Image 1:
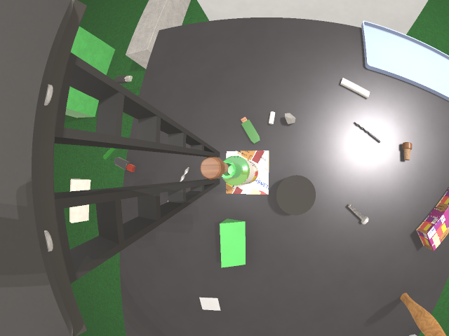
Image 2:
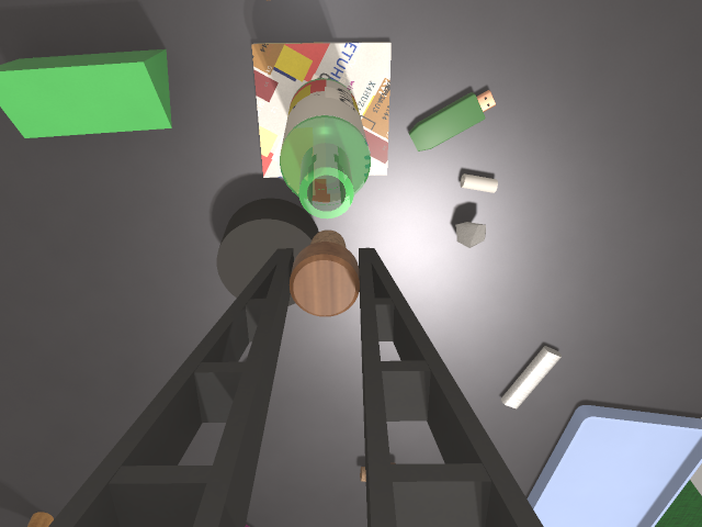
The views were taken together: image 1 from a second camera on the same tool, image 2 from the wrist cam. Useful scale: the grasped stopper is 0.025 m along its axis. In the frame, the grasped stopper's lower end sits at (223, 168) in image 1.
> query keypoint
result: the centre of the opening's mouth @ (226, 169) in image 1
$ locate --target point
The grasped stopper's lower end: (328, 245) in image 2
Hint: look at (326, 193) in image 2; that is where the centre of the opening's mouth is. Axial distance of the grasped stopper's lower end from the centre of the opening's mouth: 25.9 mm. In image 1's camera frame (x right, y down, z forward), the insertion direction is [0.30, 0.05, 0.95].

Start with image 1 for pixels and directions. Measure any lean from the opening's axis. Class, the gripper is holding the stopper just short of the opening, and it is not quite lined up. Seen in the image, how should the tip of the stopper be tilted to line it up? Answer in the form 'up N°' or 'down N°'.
down 3°
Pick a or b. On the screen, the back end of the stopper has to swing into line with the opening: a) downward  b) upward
b
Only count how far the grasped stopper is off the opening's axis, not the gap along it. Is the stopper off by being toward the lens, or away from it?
Toward the lens, 4.5 mm.
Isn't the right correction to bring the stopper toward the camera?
No
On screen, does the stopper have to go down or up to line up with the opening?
Down
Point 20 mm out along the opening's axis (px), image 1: (220, 168)
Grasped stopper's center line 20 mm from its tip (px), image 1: (212, 168)
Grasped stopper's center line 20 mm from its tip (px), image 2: (325, 279)
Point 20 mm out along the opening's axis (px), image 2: (327, 221)
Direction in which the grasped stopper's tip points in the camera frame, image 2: [0.00, -0.42, 0.91]
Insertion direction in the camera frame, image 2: [-0.05, -0.49, 0.87]
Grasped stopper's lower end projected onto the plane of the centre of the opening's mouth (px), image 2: (326, 207)
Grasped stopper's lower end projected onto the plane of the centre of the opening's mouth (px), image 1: (231, 169)
